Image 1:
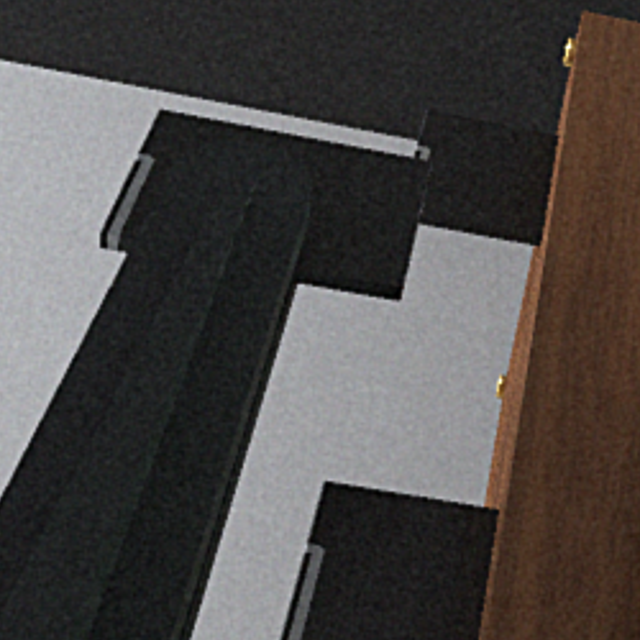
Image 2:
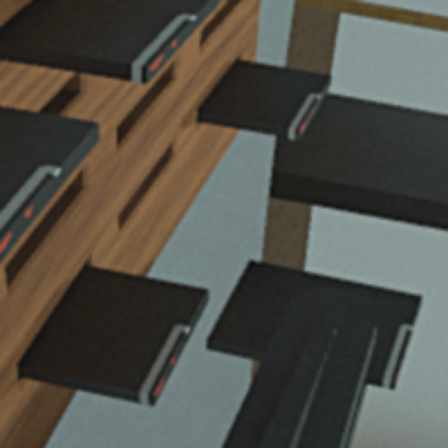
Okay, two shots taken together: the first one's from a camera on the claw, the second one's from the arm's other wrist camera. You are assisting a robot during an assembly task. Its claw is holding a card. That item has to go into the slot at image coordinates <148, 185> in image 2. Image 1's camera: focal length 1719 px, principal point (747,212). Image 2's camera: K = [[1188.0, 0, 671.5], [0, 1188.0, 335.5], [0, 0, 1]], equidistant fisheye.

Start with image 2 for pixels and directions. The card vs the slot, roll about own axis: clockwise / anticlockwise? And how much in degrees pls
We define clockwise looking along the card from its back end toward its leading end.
0°
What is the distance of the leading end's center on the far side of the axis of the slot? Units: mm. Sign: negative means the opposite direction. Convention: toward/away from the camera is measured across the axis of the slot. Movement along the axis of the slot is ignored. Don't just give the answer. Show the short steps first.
Image 2: leading end at (227,302), slot at (148,185)
Image 1: leading end at (417,228), slot at (521,365)
Let g be the gap along the axis, d the offset away from image 2's camera, and s the offset downward in image 2
s ≈ 16.4 mm
In image 2 it looks 17.0 mm out along the axis: 0.95 g + 0.31 d - 0.01 s = 17.0
In image 1 it looks -13.2 mm across the axis (down is positive): -0.98 d - 0.22 s = -13.2
Solving: g = 14.9 mm, d = 9.8 mm
Answer: +9.8
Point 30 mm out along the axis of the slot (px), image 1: (274,321)
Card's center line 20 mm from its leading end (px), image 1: (239,195)
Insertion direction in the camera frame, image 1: [0.97, 0.19, 0.14]
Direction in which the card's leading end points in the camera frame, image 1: [0.97, 0.19, 0.15]
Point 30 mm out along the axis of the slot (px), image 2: (322,218)
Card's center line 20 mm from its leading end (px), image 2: (340,326)
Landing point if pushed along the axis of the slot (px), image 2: (147,286)
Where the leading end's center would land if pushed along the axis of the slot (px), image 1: (546,252)
